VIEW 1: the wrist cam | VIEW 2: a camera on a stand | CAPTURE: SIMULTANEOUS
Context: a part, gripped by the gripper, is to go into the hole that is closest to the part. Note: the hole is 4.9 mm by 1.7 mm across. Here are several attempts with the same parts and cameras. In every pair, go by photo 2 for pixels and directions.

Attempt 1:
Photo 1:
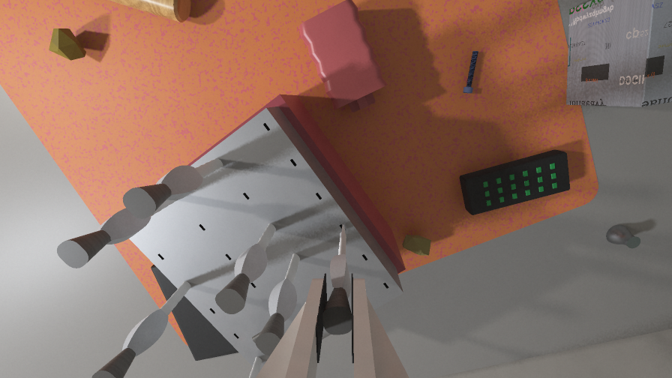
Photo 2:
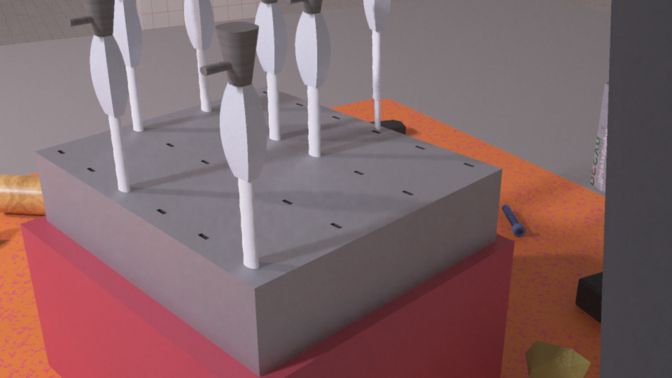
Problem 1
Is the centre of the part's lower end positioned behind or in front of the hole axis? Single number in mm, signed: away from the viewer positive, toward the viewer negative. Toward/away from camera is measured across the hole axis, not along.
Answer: 0.9
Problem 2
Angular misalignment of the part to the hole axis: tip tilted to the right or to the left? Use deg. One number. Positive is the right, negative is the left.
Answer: 1
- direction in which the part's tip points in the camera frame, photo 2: [0.03, 0.91, 0.40]

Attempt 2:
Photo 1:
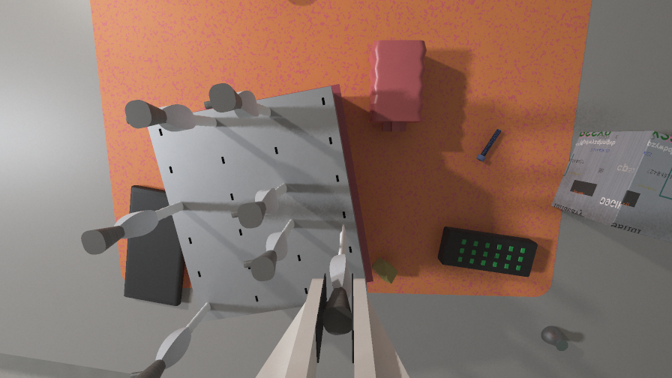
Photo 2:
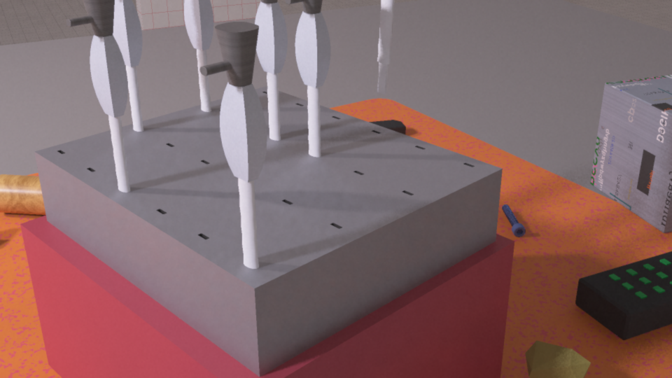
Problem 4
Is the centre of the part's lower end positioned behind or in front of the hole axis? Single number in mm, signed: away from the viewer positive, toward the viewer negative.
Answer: -2.6
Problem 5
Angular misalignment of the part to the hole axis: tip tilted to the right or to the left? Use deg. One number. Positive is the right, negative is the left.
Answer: -2
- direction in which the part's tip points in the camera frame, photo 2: [-0.03, 0.87, 0.50]
